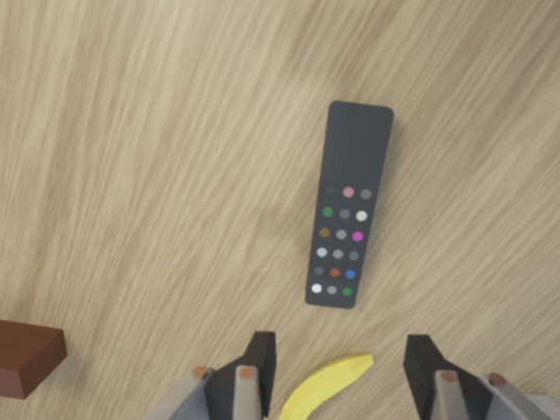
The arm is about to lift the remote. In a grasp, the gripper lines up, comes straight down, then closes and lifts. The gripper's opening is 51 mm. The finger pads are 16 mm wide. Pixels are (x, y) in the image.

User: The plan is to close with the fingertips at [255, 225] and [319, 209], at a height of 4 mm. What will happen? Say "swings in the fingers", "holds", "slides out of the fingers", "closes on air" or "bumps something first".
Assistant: bumps something first
